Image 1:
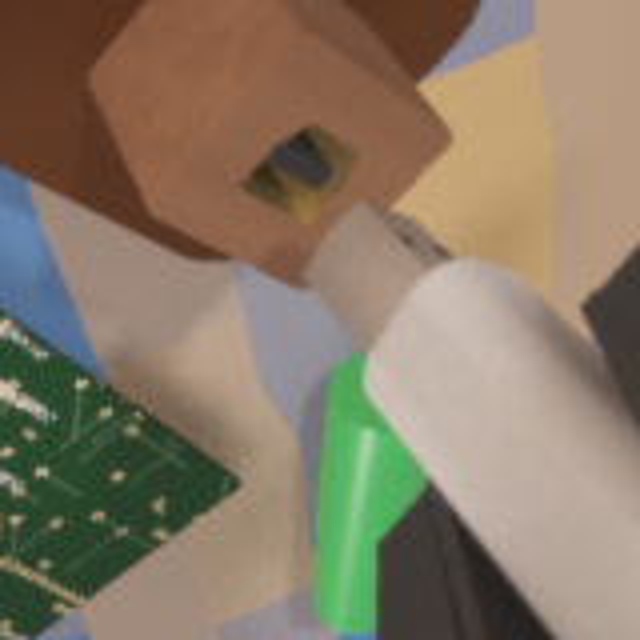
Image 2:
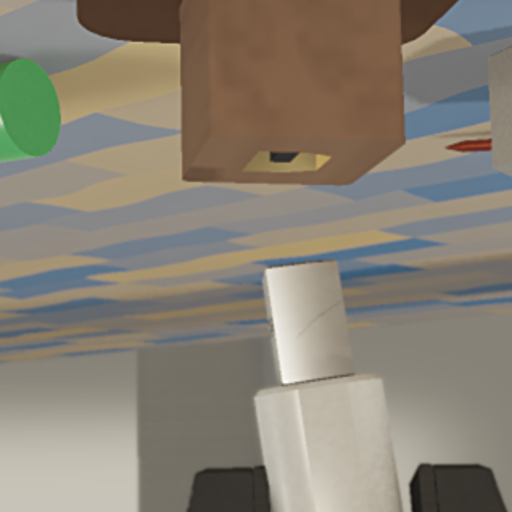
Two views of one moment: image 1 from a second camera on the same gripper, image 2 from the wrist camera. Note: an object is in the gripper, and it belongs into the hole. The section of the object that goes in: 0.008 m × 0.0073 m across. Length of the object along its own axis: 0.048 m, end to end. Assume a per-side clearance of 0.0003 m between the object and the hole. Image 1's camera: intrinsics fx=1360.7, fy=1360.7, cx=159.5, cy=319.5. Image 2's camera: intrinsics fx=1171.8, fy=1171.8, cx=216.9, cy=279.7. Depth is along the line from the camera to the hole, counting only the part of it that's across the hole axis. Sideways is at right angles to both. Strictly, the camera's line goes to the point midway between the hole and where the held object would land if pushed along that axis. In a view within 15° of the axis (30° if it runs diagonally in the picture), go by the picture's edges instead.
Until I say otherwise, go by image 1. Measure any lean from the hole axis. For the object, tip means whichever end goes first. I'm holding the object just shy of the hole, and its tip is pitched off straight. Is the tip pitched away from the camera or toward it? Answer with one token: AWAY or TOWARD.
AWAY
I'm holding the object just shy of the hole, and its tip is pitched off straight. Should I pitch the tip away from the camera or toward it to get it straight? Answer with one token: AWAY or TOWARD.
TOWARD
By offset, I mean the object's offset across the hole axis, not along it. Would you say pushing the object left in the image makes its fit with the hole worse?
No
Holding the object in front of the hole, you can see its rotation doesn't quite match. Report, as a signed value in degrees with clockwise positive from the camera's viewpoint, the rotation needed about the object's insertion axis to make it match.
+10 degrees
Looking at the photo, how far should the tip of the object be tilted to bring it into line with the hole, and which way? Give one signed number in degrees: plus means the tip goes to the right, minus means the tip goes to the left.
6°
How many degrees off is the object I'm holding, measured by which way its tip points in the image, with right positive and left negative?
-6°
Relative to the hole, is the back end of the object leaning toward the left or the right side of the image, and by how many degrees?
Toward the right side, 6 degrees
